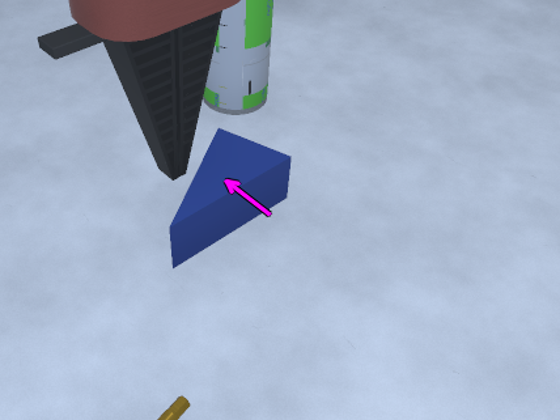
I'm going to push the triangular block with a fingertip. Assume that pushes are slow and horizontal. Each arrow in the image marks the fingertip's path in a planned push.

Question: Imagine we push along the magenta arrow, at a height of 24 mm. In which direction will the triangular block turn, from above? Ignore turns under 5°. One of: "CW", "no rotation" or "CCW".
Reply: no rotation
